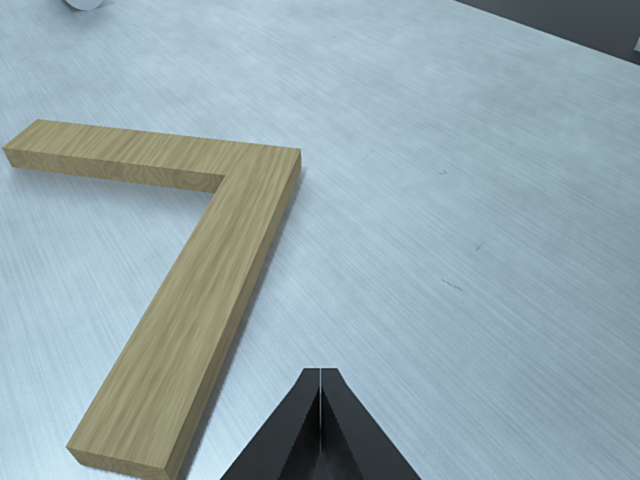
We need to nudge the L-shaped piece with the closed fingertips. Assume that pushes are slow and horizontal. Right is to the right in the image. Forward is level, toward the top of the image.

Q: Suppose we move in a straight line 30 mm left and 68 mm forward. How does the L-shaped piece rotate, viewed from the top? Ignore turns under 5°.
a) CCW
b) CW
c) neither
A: c

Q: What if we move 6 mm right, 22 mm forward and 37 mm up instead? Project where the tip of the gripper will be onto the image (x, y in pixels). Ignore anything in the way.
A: (342, 258)

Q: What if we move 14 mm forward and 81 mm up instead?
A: (320, 135)

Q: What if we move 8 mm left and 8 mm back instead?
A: (293, 424)

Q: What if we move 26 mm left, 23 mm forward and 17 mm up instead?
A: (236, 301)

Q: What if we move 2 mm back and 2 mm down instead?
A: (320, 407)

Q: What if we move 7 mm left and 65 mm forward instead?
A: (302, 247)
